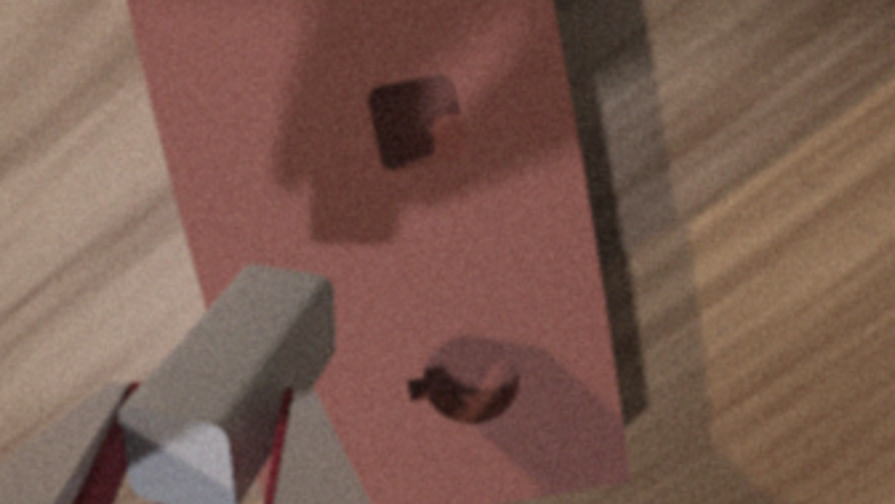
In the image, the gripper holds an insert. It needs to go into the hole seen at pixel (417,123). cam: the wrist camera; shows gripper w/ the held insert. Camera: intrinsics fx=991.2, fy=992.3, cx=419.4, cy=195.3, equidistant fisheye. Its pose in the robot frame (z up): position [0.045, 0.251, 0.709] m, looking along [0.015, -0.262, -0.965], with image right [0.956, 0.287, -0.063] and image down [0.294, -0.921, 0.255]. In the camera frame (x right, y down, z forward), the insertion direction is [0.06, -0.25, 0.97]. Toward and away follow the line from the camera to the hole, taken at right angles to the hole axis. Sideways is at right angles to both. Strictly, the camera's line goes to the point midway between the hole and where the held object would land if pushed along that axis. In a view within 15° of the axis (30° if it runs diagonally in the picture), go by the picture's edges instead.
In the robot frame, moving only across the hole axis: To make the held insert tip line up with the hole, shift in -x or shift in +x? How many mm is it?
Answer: 8 mm +x

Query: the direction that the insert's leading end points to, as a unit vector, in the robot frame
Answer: [0.14, 0.20, -0.97]

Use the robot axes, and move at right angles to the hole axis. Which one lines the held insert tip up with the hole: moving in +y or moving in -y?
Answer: +y

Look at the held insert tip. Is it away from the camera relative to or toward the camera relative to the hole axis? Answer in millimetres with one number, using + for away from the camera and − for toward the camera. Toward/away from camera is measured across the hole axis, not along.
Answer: 23

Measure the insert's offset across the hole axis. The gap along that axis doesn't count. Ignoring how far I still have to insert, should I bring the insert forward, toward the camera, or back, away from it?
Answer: I should bring it forward.

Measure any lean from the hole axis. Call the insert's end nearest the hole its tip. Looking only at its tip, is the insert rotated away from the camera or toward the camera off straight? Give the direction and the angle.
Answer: Toward the camera, 12°

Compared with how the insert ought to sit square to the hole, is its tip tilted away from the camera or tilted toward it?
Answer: Toward it

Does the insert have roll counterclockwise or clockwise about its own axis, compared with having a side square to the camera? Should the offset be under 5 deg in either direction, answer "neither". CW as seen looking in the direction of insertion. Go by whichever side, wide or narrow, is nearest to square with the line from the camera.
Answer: counterclockwise

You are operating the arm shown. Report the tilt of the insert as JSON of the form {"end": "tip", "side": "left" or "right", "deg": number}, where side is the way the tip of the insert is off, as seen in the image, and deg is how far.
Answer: {"end": "tip", "side": "right", "deg": 6}

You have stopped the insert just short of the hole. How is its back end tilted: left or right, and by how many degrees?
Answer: Left, 6°

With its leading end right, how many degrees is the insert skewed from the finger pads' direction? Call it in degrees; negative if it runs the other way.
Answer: 17

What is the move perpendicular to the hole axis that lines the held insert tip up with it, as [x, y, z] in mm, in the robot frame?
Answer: [7.9, 22.0, 0.0]

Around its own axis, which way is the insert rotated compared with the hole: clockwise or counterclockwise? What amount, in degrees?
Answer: 14 deg clockwise

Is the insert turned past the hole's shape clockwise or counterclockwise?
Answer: clockwise

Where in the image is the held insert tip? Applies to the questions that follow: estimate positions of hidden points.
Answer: [288, 312]

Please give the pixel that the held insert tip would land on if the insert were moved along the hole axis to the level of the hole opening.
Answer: [317, 256]

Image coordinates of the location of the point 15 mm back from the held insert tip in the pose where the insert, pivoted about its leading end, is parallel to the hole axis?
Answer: [262, 364]
